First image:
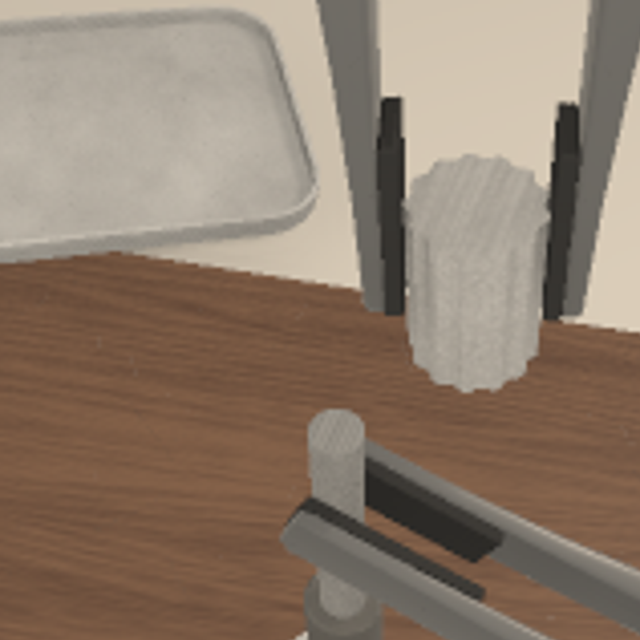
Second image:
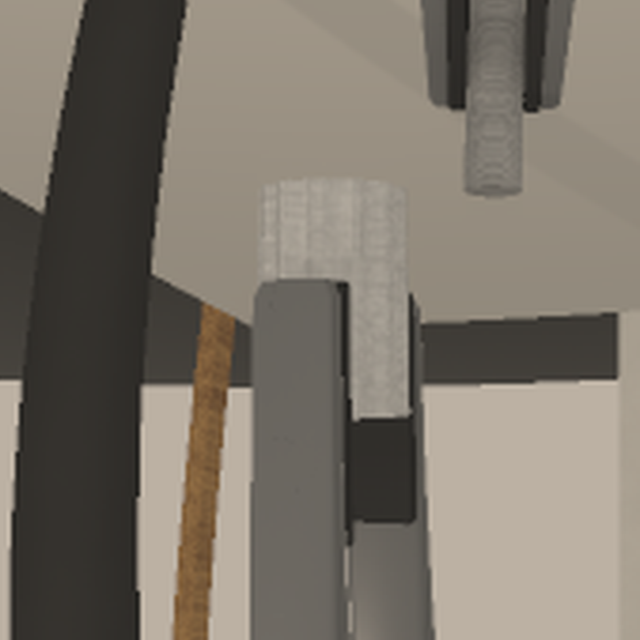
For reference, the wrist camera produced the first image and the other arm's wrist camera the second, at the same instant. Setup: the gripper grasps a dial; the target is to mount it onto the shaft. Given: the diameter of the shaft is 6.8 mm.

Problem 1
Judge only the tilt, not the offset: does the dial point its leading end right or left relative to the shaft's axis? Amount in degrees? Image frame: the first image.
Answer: right, 3 deg
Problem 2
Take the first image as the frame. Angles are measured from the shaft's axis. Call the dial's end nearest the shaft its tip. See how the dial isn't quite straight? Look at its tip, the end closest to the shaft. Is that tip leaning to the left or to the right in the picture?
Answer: Right
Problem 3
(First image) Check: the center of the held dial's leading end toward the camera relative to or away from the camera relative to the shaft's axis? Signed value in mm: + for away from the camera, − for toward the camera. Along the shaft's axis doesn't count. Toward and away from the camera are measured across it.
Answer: +12.7
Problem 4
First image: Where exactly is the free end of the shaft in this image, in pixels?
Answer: (336, 431)
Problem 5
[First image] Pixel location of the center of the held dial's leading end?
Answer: (473, 339)
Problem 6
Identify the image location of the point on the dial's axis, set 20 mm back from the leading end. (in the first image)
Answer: (476, 228)
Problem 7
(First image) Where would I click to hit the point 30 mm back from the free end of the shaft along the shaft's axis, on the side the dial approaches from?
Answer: (331, 257)
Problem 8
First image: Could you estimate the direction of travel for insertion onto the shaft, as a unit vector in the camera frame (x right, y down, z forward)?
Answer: [-0.10, 0.65, 0.75]
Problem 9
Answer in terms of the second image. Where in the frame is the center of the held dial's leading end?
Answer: (333, 190)
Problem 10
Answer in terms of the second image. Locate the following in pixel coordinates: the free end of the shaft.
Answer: (492, 191)
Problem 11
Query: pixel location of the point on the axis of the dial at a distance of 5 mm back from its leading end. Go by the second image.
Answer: (333, 237)
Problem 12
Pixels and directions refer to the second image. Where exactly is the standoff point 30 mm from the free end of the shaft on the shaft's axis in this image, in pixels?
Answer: (486, 449)
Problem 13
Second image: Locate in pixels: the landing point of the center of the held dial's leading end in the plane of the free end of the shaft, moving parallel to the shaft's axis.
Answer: (335, 164)
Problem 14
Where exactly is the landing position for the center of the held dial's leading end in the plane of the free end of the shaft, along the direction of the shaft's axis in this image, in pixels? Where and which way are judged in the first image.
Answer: (471, 354)
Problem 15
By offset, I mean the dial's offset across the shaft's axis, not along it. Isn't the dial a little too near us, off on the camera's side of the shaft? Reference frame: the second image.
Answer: Yes
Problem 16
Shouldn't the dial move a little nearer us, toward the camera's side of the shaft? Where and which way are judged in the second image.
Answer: No
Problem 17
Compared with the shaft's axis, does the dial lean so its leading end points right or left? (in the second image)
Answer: left
